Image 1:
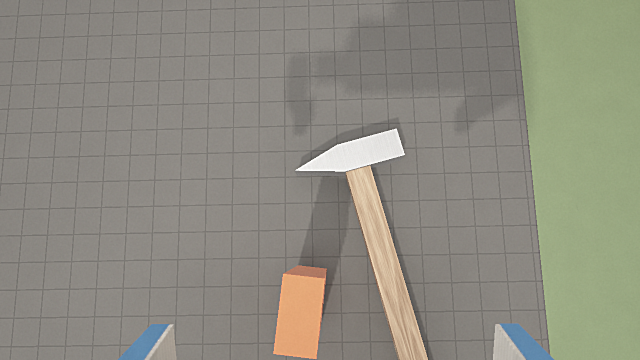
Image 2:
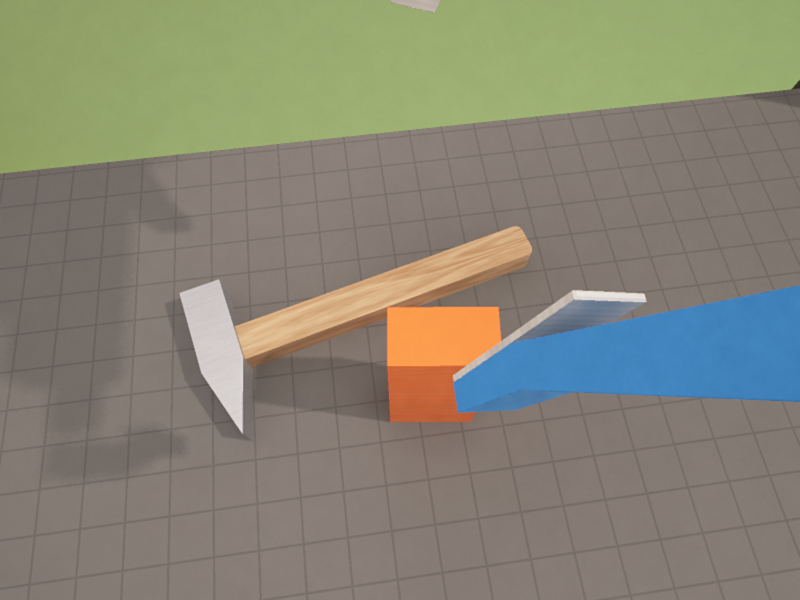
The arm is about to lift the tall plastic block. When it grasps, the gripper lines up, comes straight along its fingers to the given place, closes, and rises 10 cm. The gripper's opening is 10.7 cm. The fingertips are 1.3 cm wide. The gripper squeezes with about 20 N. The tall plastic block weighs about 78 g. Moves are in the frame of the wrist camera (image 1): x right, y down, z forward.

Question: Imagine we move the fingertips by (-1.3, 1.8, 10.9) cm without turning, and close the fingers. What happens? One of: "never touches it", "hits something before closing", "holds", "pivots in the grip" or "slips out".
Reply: holds
